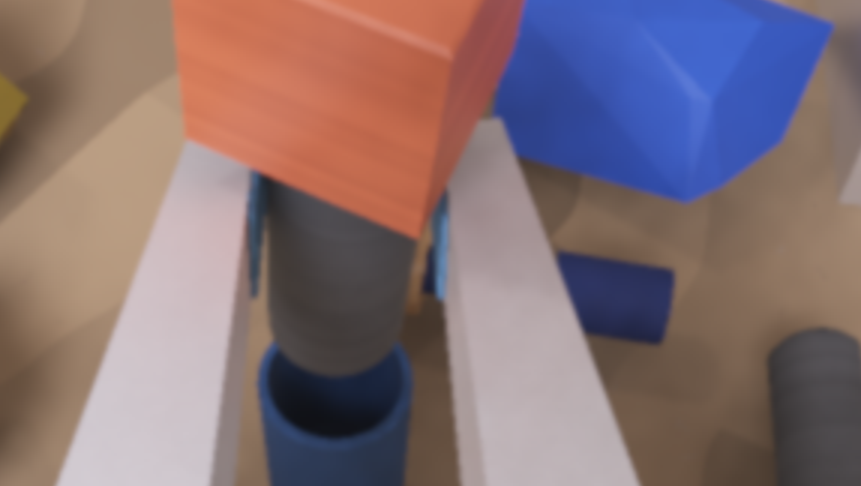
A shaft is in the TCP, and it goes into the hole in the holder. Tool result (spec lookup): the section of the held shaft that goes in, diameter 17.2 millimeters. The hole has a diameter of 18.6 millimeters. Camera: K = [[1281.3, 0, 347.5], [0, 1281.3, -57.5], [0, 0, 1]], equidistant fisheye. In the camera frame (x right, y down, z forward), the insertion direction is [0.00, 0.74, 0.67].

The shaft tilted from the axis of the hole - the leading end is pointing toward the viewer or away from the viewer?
Away

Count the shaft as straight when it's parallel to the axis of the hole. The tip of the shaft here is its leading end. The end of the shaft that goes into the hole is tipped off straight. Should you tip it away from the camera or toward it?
toward

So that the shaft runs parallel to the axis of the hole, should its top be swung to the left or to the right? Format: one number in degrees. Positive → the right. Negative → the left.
-3

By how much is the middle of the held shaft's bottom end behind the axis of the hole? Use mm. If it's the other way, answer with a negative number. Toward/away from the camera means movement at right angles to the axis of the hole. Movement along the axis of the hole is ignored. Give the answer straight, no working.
2

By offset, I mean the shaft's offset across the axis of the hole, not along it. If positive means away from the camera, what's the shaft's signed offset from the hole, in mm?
+2 mm
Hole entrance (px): (335, 378)
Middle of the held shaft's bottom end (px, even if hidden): (334, 321)
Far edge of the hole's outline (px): (334, 321)
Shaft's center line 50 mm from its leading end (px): (354, 97)
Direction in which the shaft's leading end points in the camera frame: [-0.05, 0.68, 0.74]
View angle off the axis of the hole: 28°
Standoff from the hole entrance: 12 mm
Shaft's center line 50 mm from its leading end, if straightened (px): (330, 60)
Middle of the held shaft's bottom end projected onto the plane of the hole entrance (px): (335, 367)
